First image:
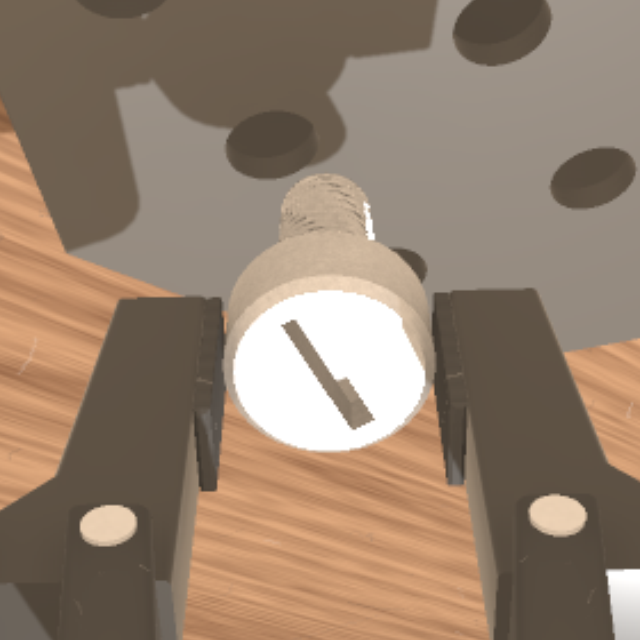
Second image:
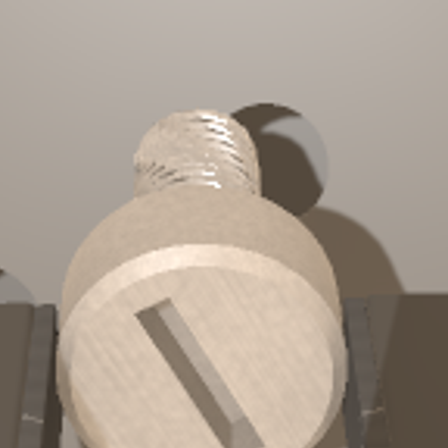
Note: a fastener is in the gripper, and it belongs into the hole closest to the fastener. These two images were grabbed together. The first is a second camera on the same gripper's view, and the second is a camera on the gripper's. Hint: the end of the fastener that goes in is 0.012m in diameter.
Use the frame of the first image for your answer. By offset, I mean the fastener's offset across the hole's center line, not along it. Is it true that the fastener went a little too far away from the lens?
Yes
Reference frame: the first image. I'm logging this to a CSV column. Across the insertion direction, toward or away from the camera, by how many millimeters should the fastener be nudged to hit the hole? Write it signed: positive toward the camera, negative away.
2.1
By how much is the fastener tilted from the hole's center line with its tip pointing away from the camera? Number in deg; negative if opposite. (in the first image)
+21.1
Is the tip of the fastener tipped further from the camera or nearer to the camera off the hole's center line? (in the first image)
Further
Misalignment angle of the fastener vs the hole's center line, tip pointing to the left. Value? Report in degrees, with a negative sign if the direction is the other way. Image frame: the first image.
-4.8
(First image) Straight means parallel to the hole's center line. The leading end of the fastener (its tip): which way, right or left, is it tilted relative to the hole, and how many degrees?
Right, 4.8°
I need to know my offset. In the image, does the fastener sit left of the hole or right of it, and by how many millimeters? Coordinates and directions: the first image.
Right of it, 5.4 mm
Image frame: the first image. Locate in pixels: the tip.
(325, 212)
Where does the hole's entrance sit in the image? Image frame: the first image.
(272, 146)
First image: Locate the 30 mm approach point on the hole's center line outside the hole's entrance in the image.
(301, 320)
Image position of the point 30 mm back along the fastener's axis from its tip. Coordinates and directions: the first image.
(328, 334)
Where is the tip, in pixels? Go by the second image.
(196, 163)
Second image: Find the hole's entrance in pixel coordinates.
(265, 167)
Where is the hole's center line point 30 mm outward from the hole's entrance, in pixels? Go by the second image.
(235, 204)
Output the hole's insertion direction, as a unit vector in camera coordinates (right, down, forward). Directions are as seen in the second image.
[0.13, -0.21, 0.97]
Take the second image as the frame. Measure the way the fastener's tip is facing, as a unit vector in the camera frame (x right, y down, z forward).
[-0.01, -0.54, 0.84]
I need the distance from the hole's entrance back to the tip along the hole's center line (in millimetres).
11.5 mm
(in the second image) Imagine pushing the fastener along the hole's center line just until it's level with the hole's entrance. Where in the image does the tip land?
(210, 151)
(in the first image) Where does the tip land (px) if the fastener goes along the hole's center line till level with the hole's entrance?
(313, 150)
